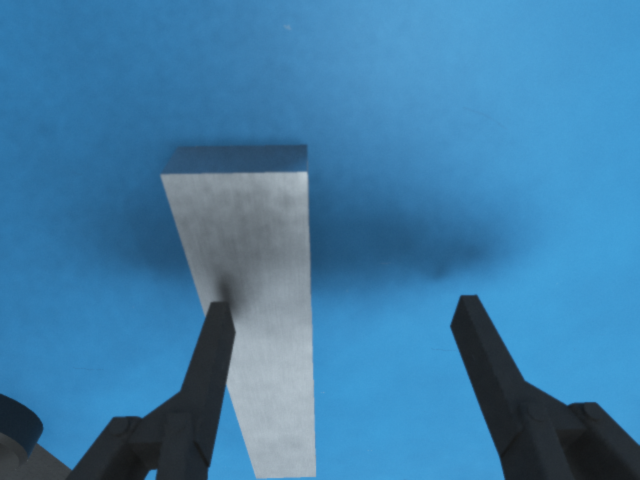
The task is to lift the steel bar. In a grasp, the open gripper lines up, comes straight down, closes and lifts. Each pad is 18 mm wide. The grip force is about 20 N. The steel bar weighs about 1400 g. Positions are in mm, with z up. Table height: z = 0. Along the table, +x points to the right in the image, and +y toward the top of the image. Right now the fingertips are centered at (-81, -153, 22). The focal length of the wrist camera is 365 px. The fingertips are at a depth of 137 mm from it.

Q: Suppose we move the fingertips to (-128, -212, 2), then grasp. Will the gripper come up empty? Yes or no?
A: No
